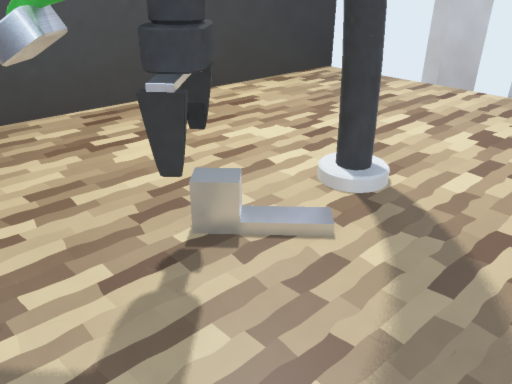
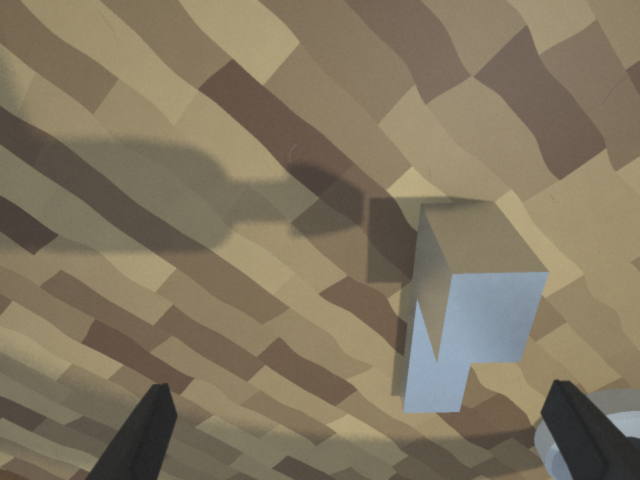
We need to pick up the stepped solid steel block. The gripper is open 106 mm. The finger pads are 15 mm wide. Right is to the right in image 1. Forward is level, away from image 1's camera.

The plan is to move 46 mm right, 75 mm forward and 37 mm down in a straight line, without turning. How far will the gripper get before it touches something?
All the way
